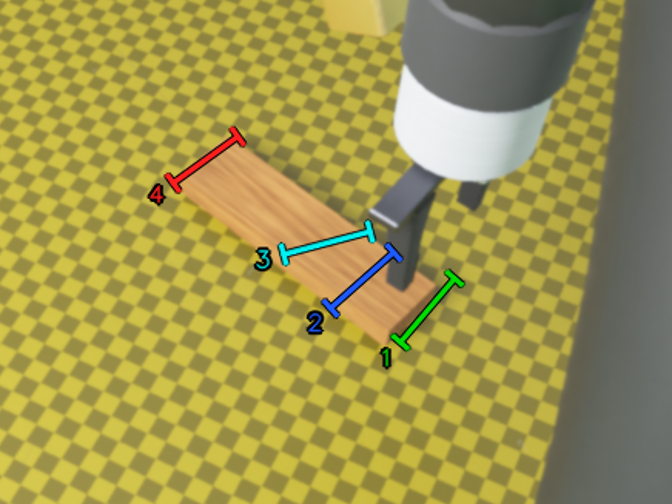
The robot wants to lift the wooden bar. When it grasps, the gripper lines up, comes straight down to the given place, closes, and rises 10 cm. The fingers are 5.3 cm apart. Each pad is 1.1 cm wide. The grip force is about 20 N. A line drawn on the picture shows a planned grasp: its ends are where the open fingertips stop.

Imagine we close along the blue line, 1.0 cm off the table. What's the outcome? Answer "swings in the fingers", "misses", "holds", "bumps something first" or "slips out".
holds
